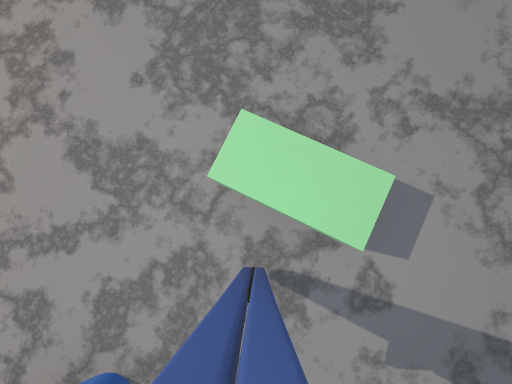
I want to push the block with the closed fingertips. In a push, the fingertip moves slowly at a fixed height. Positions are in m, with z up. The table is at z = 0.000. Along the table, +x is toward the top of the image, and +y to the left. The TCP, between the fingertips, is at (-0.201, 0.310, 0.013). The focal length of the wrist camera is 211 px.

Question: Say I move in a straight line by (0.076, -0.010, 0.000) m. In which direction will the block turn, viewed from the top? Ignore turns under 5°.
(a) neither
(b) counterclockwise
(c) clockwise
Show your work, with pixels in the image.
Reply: The push goes from (253, 271) to (266, 164).
In the image, it goes mostly up.
The center of mass is at (295, 180).
The push's line passes left of the center of mass.
Pushing up, left of the center of mass, turns it clockwise.
Answer: c
